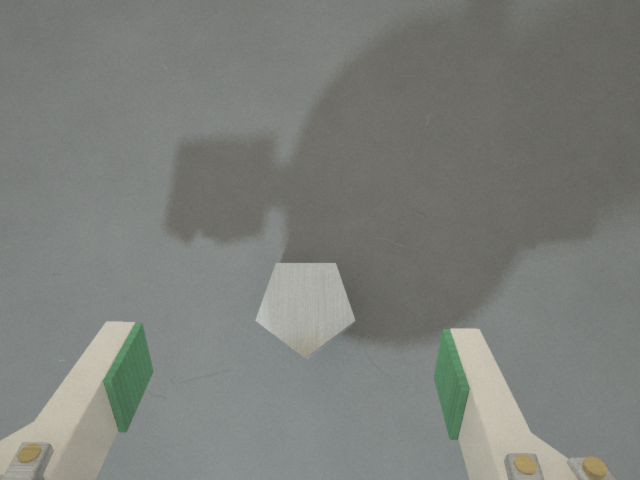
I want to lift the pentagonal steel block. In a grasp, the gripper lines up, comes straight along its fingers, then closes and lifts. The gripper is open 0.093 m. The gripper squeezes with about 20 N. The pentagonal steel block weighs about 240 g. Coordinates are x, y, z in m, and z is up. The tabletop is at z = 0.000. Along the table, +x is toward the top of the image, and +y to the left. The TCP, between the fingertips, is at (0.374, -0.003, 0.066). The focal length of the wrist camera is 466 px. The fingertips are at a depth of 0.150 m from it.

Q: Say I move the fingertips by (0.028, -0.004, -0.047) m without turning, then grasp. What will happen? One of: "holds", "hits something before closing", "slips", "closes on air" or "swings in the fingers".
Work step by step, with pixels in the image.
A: Open fingertips: (202, 286) and (417, 290)
Their height above the table: 0.019 m
Way in: clear.
The fingers overlap it by 0.024 m from their tips.
Width at the pads: 0.039 m
Once gripped, the pads press on it head-on.
Weight: about 240 g
Center of mass: (306, 308)
The pads can hold that.
Answer: holds

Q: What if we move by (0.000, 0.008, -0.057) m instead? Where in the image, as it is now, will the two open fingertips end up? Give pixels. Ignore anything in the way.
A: (177, 352) and (388, 357)

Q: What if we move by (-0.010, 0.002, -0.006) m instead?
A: (145, 380) and (428, 386)
